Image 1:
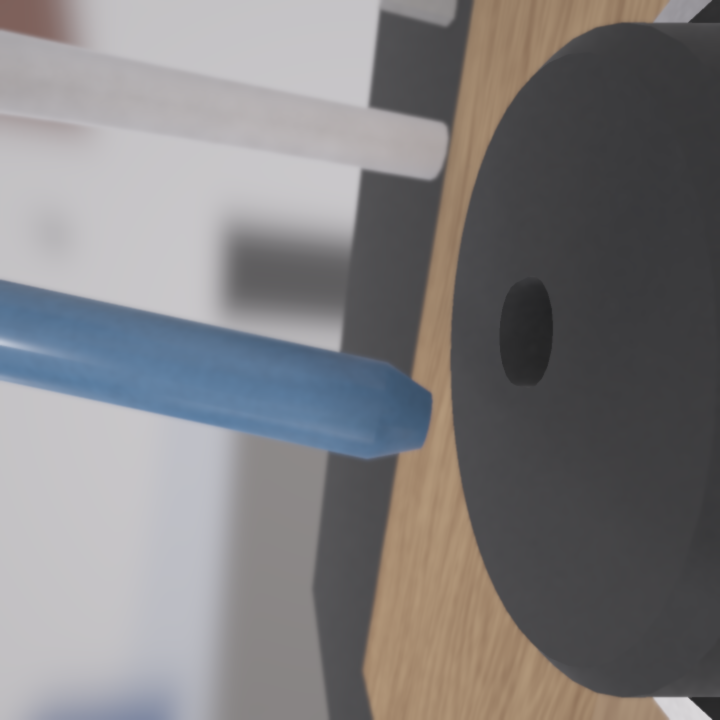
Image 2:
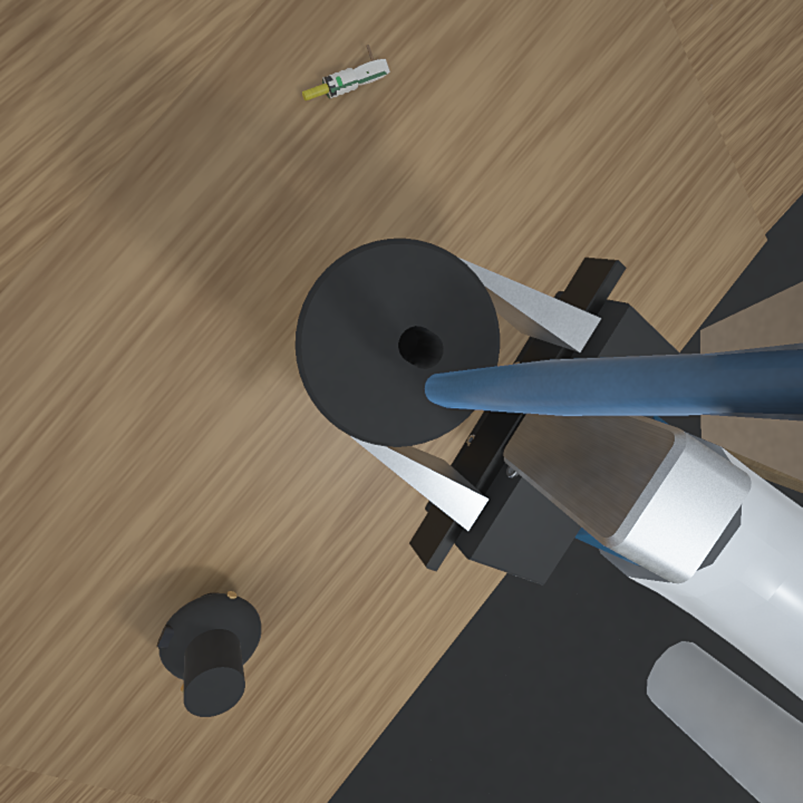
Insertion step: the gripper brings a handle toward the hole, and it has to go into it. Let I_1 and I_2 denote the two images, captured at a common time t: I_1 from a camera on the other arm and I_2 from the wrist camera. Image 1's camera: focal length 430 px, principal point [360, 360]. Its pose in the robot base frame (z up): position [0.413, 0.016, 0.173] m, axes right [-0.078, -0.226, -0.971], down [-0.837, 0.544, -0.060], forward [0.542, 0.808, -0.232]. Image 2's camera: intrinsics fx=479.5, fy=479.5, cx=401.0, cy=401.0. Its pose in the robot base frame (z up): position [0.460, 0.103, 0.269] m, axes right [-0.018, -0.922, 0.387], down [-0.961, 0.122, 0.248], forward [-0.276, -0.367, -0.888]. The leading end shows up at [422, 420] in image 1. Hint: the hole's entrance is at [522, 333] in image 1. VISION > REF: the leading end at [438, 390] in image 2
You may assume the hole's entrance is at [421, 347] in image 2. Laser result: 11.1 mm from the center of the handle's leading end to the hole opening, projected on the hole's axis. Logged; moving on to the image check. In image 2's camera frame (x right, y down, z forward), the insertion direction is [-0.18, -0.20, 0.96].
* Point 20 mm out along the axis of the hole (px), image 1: [322, 333]
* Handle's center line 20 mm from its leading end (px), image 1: [185, 369]
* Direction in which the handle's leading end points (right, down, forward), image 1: [0.98, 0.21, 0.01]
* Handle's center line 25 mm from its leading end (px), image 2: [479, 389]
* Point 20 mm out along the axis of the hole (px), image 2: [438, 355]
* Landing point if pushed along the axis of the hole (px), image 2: [428, 383]
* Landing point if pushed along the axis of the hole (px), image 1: [556, 420]
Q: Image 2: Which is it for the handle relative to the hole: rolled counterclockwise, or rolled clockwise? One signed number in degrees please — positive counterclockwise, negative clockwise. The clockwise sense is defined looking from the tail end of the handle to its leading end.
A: +9
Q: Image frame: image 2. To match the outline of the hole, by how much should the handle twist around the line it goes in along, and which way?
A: Clockwise, 9°.
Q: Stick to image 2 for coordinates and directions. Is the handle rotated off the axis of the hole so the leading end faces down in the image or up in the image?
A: Down
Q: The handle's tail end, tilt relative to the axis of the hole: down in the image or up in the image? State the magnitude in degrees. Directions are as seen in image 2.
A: 11° up
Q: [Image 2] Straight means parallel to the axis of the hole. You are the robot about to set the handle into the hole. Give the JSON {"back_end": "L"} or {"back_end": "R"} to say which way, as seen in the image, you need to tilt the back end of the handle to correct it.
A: {"back_end": "L"}
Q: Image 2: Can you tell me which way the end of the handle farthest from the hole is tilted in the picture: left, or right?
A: Right
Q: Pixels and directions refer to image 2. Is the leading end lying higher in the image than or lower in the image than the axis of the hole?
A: Lower
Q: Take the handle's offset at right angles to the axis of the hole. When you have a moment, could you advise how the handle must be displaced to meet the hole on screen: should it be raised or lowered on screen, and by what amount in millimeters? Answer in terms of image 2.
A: Raised, 10.4 mm
